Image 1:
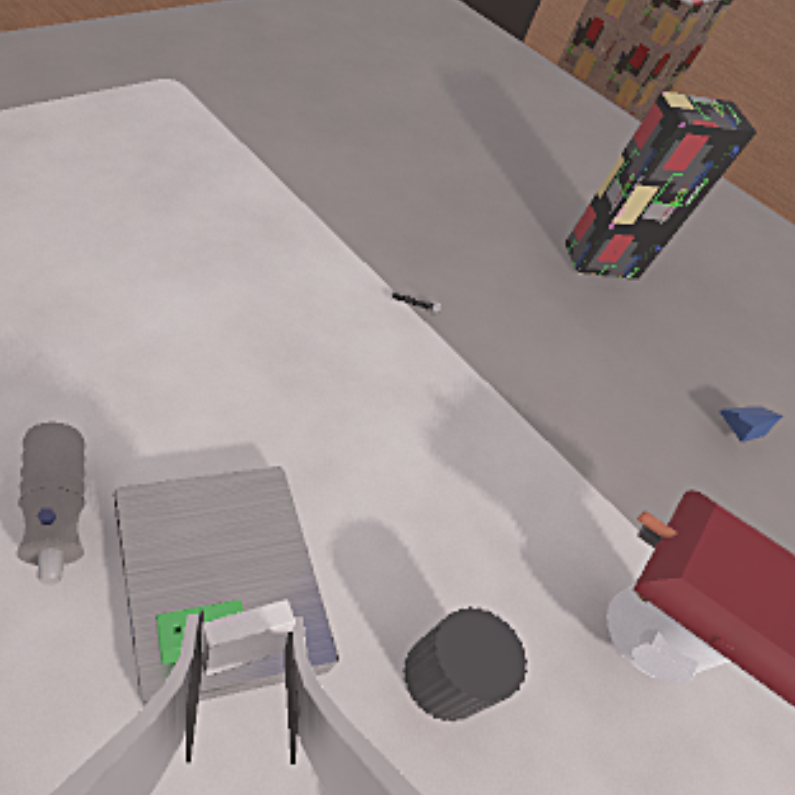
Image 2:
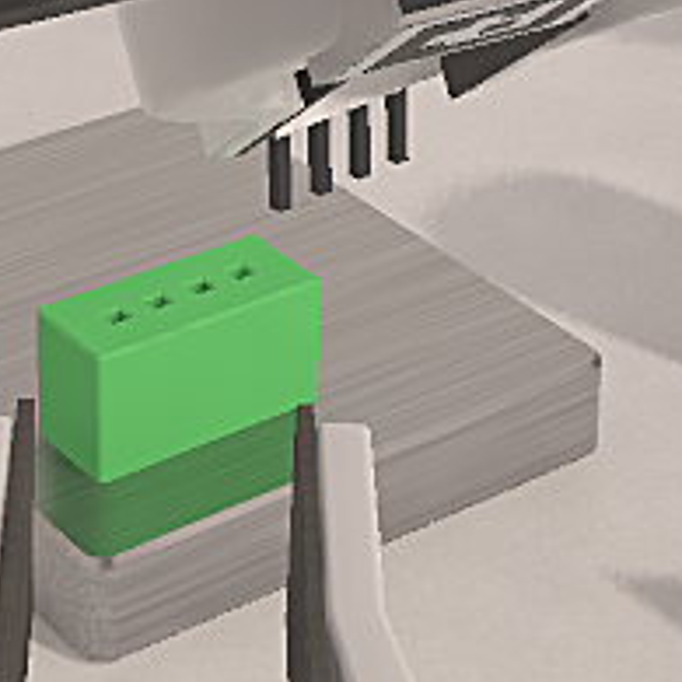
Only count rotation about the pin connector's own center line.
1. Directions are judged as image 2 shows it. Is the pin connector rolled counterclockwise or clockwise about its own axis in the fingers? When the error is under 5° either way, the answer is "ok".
counterclockwise
